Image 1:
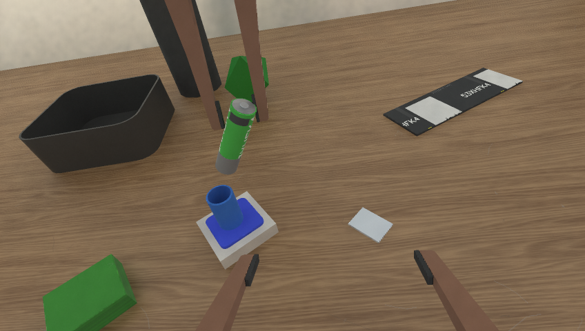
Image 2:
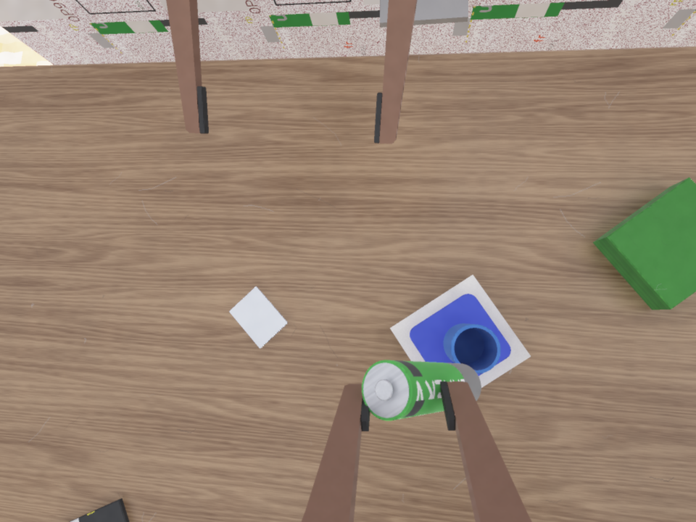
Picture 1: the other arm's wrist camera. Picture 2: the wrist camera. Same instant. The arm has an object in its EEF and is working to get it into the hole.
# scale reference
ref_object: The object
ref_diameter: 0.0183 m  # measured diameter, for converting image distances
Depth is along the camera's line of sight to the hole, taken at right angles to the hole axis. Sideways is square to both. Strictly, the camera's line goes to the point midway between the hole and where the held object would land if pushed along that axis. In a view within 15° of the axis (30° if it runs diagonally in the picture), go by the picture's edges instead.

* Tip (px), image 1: (226, 166)
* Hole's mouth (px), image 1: (219, 194)
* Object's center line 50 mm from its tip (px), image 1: (239, 122)
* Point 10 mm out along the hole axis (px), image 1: (215, 186)
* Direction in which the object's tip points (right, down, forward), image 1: [-0.35, 0.64, 0.69]
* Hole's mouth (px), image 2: (475, 348)
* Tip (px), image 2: (460, 385)
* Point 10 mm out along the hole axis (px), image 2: (479, 350)
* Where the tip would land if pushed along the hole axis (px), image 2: (455, 379)
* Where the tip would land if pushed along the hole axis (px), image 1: (232, 180)
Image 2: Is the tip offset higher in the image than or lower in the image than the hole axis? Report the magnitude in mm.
Lower, 14 mm
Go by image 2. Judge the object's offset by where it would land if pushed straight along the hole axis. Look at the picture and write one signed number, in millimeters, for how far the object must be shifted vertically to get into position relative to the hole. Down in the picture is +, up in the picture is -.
-14 mm
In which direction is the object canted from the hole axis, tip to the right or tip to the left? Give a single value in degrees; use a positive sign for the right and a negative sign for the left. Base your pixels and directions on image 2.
28
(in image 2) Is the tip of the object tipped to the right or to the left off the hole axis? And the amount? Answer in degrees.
Right, 28°
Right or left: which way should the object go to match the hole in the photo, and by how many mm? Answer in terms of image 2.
Right, 10 mm
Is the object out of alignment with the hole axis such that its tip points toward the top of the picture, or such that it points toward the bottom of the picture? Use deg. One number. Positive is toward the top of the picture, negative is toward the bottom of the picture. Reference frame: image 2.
-6
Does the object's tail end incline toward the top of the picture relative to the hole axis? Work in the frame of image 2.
Yes
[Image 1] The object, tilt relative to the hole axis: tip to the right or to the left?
Left
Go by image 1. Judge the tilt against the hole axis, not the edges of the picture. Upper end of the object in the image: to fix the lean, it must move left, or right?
left
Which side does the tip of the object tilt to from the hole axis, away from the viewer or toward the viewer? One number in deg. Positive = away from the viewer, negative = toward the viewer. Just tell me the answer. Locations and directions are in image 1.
17
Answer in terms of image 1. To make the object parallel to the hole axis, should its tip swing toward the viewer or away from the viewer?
Toward
